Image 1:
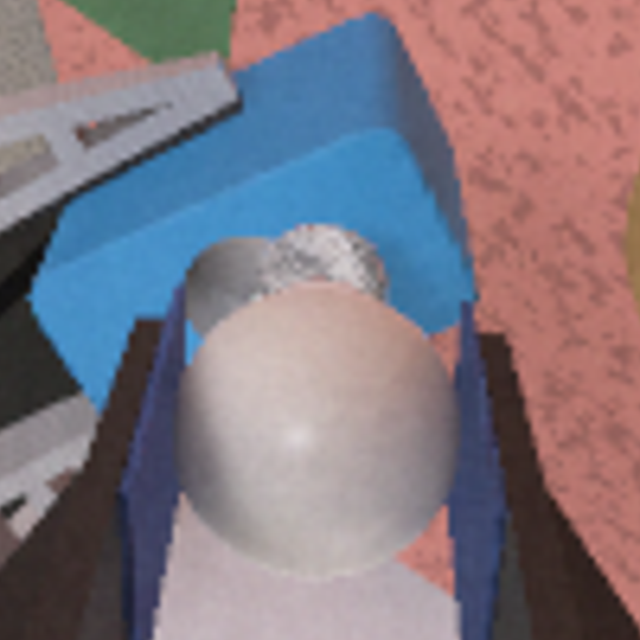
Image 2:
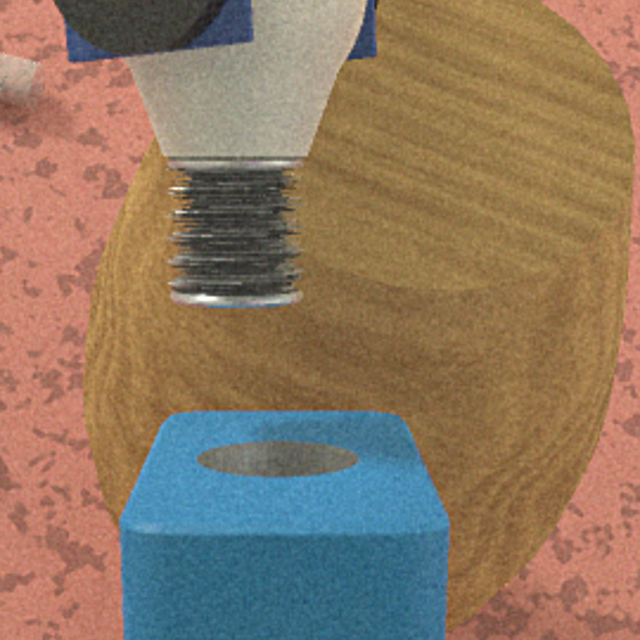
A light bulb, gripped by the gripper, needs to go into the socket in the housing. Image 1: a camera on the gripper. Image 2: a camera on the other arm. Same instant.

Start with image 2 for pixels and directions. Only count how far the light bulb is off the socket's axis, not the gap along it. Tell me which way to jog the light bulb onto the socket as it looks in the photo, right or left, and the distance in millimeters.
Right, 4 millimeters

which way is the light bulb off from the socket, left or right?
left

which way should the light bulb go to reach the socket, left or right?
right

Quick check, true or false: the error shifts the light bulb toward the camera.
False

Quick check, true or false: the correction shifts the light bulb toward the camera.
True

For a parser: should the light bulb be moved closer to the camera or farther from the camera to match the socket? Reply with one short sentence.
It should be moved closer to the camera.
